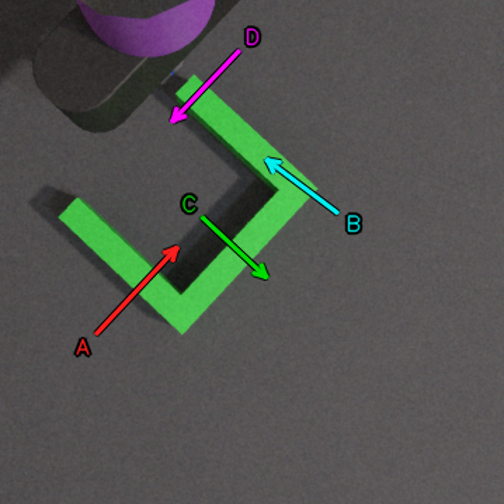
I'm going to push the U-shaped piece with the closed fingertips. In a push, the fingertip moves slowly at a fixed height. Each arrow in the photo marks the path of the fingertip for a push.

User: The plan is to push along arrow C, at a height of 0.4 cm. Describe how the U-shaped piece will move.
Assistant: It slides along with almost no turn.
